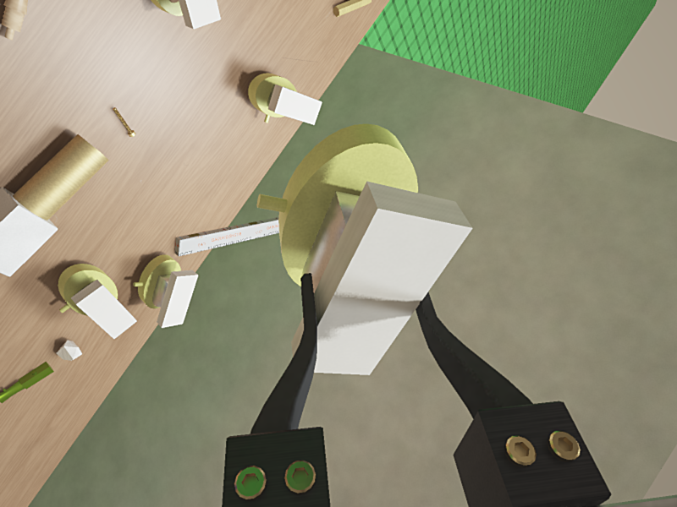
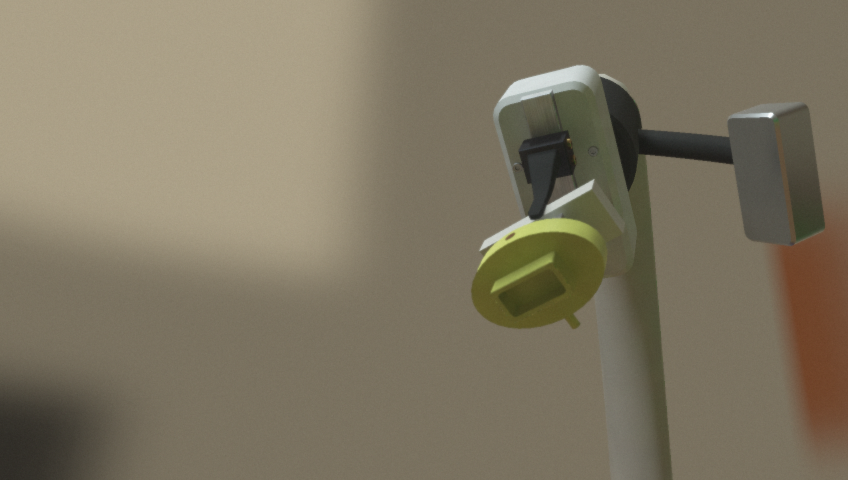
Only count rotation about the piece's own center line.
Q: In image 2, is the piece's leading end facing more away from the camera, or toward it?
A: Toward
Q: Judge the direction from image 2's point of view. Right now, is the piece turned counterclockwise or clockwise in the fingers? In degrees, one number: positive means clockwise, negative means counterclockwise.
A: -19
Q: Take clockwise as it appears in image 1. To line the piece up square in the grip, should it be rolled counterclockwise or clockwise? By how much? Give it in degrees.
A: Counterclockwise, 19 deg
